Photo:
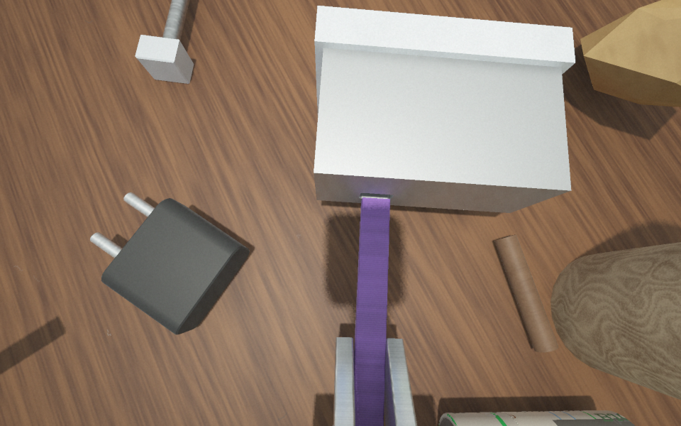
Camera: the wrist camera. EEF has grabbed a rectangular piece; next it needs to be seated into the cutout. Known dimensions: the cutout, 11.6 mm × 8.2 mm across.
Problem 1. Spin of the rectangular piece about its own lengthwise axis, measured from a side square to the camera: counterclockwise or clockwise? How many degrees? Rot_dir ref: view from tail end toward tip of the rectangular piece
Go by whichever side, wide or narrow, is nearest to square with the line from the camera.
Clockwise, 6°
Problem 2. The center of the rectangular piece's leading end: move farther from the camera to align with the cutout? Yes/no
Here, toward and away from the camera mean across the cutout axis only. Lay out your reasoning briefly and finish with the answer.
Tip at (375, 200), cutout at (375, 196)
Gap along the axis ≈ 0.1 mm
Pushed straight in, it lands at (375, 200)
Its miss has a component of 3.3 px farther from the camera
Scale that way ≈ 0.68 px/mm
Offset = 3.3 / 0.68 = 4.9 mm
Answer: No
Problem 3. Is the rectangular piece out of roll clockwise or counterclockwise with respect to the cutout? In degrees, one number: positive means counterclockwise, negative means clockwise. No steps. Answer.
+2
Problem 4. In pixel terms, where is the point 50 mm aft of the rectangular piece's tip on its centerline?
(369, 342)
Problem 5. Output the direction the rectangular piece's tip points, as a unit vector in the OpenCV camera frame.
[0.06, -0.98, 0.20]
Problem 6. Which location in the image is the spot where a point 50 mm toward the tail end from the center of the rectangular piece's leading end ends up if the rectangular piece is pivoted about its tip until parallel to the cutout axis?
(369, 342)
